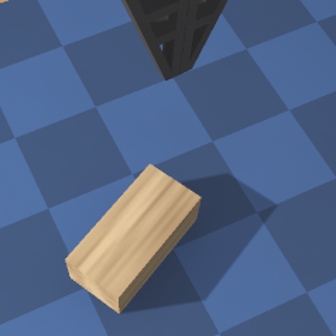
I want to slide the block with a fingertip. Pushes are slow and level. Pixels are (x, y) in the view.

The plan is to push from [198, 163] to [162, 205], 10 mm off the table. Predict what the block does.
It slides along with almost no turn.
